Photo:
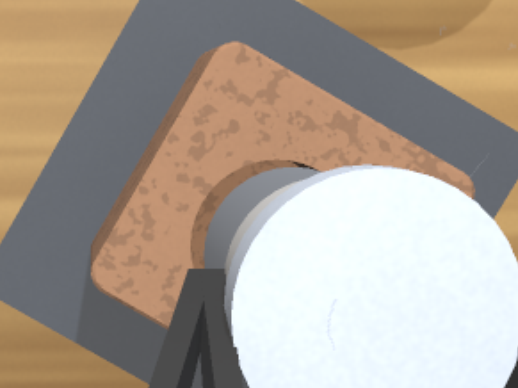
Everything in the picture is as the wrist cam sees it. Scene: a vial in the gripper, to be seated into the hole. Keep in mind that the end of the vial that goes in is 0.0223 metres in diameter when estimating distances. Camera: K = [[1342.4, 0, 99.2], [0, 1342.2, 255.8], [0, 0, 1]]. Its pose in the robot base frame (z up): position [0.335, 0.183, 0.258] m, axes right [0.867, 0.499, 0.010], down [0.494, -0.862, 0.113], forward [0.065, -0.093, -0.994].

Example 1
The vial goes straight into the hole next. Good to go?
Yes. It's lined up and straight, so guide it straight in.
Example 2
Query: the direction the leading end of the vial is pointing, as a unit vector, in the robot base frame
[-0.01, 0.00, -1.00]
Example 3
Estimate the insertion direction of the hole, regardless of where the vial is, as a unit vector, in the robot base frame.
[0.00, 0.00, -1.00]
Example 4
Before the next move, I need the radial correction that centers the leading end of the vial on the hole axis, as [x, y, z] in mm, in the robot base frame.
[-0.3, -0.2, 0.0]
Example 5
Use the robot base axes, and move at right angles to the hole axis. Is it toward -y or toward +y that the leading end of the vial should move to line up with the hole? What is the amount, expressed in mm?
-y, 0.2 mm
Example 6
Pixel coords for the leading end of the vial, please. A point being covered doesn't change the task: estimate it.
(290, 253)
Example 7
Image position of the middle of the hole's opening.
(275, 245)
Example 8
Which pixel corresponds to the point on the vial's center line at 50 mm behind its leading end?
(377, 315)
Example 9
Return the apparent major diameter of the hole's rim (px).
171 px
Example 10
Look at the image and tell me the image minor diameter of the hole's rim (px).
167 px
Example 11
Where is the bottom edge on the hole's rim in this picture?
(274, 329)
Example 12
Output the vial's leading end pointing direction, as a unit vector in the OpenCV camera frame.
[-0.02, -0.11, 0.99]
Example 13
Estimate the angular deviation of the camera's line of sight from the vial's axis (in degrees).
11 degrees
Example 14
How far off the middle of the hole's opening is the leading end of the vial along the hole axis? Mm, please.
Can't tell exactly when looking along the axis: about 4 to 24 mm. A side view would settle it.
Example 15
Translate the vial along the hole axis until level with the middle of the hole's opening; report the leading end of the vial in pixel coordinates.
(278, 245)
